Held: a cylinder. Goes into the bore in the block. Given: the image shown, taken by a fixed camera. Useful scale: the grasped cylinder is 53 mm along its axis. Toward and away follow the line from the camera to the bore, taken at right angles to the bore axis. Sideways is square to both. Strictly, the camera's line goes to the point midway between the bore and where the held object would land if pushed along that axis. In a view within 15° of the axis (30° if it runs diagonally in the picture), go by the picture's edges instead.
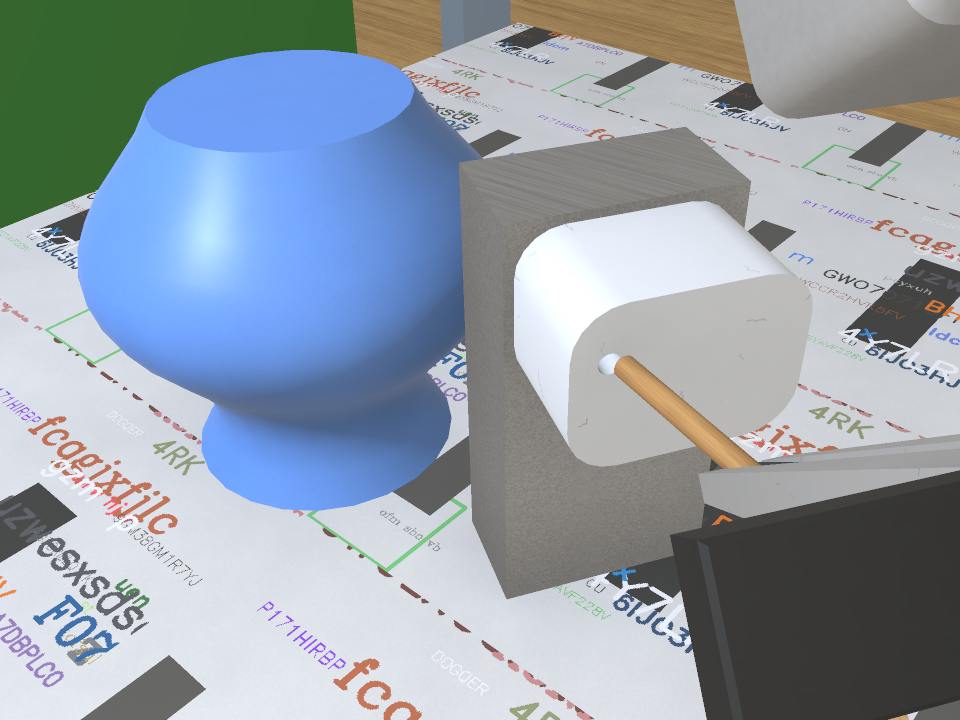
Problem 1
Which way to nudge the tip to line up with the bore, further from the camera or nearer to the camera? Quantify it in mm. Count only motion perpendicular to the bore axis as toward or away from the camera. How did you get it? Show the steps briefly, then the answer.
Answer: Tip at [622, 364], bore at [609, 364]
Gap along the axis ≈ 3.3 mm
Pushed straight in, it lands at [615, 355]
Its miss has a component of 4.2 px nearer to the camera
Scale that way ≈ 3.82 px/mm
Offset = 4.2 / 3.82 = 1.1 mm
Answer: further, 1.1 mm
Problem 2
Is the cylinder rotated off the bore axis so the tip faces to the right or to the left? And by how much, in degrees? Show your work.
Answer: Tip at [622, 364]
30 mm back along its center line: [728, 455]
If it were straight, that would be at [696, 465]
The difference has a component of 31.9 px to the right
At about 6.02 px/mm, that's 31.9 / 6.02 = 5.3 mm
Its back end leans asin(5.3 / 30) = 10° that way, so its tip points to the left
Answer: left, 10°
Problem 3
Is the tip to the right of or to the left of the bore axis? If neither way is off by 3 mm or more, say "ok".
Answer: ok
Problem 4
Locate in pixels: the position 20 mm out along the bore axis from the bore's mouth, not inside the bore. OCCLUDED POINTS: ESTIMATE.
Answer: [655, 427]
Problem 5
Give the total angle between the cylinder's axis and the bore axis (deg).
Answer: 12°
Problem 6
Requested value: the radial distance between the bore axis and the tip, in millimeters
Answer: 2.2 mm
